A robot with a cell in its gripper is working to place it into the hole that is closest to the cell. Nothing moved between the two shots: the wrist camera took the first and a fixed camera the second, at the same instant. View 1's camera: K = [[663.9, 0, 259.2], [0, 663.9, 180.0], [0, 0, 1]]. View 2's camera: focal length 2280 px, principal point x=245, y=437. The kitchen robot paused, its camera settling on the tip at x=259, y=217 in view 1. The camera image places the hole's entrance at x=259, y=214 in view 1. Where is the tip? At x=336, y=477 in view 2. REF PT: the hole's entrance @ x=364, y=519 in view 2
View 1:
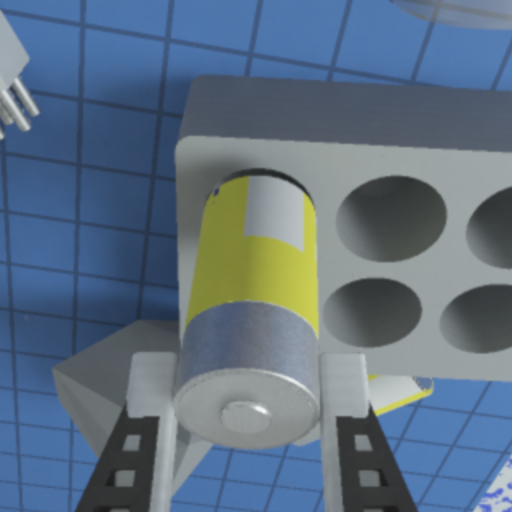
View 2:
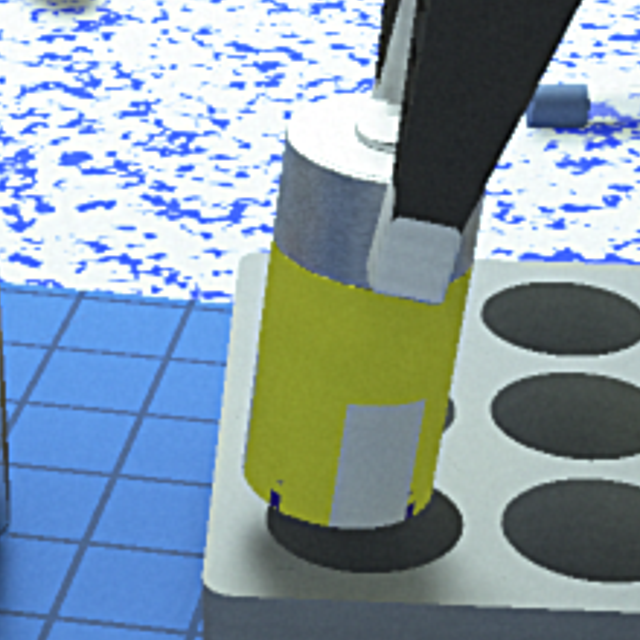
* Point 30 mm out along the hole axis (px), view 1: x=256, y=302
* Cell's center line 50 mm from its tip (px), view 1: x=245, y=413
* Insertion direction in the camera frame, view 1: [0.02, -0.57, 0.82]
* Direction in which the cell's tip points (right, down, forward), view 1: [0.05, -0.64, 0.76]
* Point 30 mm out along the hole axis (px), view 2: x=374, y=323
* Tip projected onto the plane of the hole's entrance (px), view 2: x=335, y=518
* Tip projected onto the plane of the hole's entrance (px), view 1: x=260, y=200

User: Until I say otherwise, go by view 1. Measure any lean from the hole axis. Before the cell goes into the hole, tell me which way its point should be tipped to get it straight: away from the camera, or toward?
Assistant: Away

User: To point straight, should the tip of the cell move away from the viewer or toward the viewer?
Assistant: away

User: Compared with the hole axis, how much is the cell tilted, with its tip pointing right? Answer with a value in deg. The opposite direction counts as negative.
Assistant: +1.3

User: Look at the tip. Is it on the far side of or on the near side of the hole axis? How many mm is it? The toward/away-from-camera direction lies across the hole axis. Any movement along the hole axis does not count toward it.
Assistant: Near side, 4 mm

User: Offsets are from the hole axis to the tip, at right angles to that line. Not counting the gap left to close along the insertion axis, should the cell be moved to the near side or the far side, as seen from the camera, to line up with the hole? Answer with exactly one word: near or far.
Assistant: far
